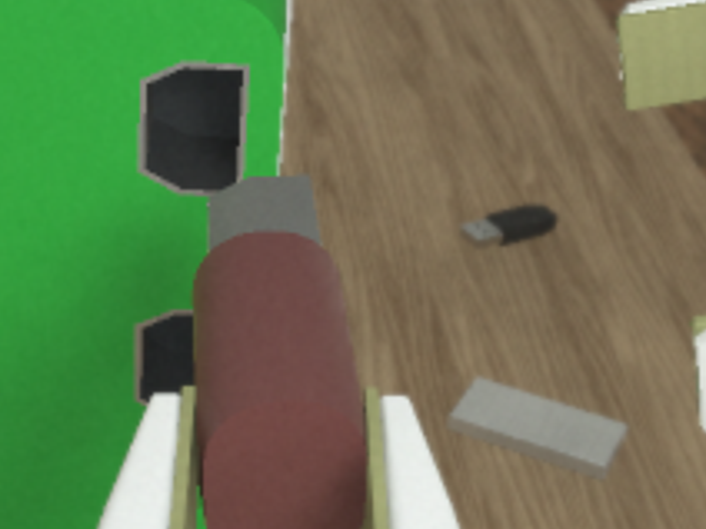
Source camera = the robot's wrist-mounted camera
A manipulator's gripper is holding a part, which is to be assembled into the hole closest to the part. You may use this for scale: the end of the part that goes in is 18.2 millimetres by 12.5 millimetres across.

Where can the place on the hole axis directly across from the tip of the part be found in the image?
[179, 244]
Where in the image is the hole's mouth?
[192, 129]
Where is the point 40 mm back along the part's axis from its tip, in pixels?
[279, 435]
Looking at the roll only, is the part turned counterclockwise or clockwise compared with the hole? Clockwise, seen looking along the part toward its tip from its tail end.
Counterclockwise
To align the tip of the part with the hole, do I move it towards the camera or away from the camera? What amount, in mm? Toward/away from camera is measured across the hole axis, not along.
Away, 1 mm
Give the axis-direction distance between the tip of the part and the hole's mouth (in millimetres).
32 mm
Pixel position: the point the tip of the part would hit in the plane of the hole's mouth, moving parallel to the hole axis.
[262, 126]
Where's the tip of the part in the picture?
[258, 240]
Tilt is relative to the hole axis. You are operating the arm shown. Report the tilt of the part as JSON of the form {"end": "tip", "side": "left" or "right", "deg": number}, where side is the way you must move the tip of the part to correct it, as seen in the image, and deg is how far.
{"end": "tip", "side": "right", "deg": 4.3}
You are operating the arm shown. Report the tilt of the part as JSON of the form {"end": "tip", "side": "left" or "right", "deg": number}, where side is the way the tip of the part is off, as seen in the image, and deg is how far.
{"end": "tip", "side": "left", "deg": 4.3}
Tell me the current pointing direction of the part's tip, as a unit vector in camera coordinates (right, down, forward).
[-0.06, -0.57, 0.82]
